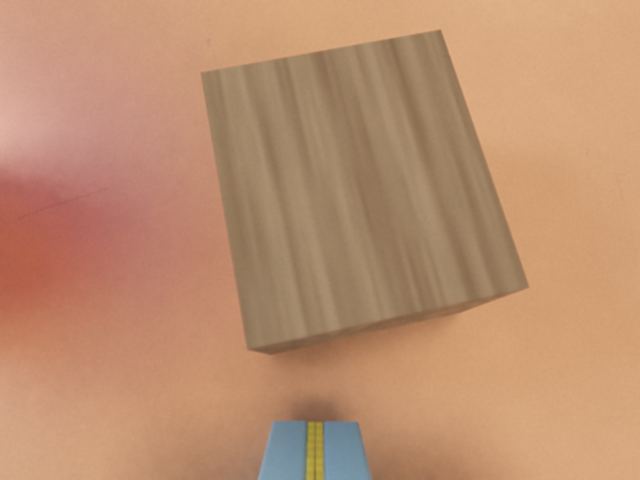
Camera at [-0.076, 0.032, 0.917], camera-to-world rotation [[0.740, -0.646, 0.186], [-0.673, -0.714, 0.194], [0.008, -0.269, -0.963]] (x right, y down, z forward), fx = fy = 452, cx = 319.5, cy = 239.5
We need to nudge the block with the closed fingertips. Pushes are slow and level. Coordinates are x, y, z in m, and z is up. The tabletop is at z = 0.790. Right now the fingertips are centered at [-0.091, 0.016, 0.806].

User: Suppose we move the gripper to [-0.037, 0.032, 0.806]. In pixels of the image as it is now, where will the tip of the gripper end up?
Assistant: [429, 255]

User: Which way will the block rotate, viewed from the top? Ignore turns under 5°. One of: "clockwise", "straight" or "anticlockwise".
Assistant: anticlockwise

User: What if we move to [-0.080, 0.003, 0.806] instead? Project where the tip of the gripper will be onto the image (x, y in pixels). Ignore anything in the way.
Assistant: [388, 477]

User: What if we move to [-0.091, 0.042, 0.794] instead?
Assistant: [248, 374]
